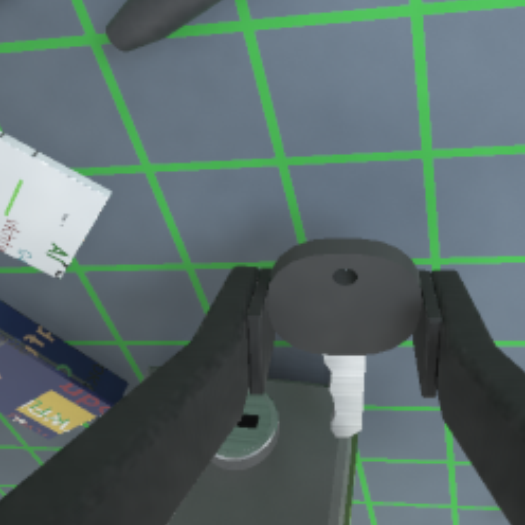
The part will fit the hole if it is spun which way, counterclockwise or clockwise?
clockwise
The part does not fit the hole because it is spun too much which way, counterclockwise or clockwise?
counterclockwise
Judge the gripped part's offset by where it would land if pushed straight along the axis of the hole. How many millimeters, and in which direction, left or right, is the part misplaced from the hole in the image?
21.8 mm, right
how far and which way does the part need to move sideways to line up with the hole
21.8 mm left
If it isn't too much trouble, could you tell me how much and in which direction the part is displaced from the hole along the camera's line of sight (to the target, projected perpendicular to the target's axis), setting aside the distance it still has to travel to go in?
6.8 mm toward the camera
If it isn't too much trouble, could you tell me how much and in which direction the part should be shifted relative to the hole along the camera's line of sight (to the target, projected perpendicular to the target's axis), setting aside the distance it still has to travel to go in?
6.8 mm away from the camera
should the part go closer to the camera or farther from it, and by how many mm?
farther from the camera, 6.8 mm
